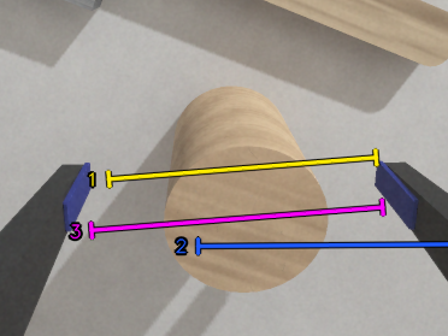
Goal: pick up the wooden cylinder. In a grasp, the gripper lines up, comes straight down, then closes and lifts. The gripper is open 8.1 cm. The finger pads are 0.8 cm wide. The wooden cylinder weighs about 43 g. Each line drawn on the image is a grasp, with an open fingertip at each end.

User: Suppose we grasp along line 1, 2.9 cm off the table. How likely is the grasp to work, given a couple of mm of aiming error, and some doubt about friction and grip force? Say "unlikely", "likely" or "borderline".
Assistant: likely
